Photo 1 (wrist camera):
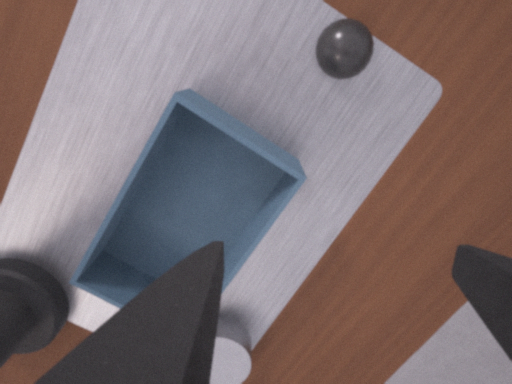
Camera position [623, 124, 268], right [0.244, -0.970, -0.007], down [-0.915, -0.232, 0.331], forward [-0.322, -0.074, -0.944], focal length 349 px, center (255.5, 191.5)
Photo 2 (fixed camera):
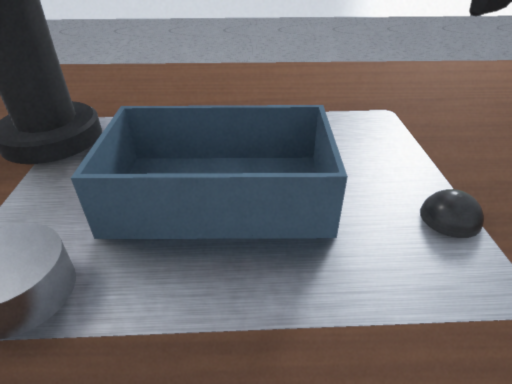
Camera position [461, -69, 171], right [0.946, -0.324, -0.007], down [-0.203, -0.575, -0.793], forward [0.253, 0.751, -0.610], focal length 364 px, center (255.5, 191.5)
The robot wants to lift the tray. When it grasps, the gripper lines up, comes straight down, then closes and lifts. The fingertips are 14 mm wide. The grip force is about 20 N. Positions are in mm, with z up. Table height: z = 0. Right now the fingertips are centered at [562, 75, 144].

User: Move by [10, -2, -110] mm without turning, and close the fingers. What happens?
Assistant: It's held firmly, and lifts cleanly.

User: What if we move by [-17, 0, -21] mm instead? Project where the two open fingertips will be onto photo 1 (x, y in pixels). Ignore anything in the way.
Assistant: [220, 264] and [414, 267]

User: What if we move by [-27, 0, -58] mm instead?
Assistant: [223, 245] and [381, 248]

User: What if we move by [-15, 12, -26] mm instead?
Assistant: [197, 250] and [387, 253]
